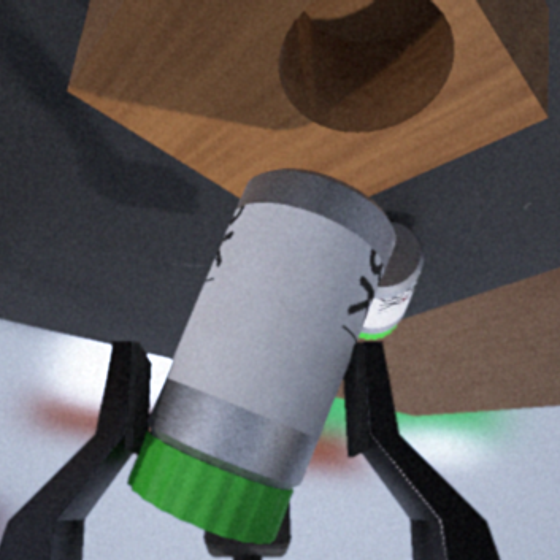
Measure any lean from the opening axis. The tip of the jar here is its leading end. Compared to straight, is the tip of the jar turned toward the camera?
Yes
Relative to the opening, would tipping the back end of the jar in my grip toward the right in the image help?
Yes
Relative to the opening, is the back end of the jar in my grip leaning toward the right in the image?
No
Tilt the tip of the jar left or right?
Left
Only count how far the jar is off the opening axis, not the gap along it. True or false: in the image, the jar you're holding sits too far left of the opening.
True
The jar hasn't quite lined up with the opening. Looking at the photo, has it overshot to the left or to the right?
It has overshot to the left.
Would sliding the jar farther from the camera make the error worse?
Yes
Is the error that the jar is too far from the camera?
Yes
